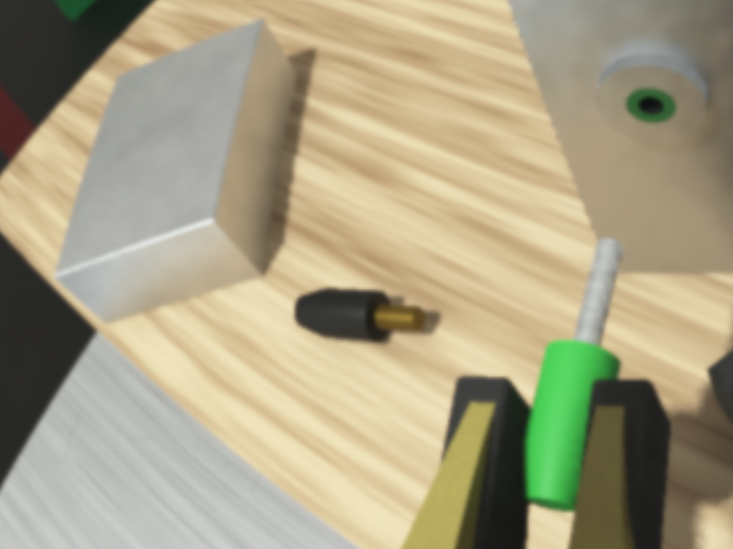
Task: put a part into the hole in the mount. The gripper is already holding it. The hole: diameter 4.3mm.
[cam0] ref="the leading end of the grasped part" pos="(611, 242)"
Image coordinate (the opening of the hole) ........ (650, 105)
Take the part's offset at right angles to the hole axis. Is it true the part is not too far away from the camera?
No
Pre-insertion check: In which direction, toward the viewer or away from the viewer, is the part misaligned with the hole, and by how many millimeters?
Away from the viewer, 2.2 mm
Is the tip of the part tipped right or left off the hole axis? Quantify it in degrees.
right, 4°
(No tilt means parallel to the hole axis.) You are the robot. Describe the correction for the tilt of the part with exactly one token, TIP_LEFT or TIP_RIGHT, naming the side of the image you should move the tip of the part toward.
TIP_LEFT
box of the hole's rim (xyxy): [637, 96, 664, 114]
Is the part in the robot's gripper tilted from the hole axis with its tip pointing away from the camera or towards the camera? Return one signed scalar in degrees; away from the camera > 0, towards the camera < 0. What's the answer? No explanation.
-5
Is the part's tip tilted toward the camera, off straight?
Yes.
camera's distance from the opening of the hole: 14.1 cm
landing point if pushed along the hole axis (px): (634, 112)
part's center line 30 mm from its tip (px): (565, 440)
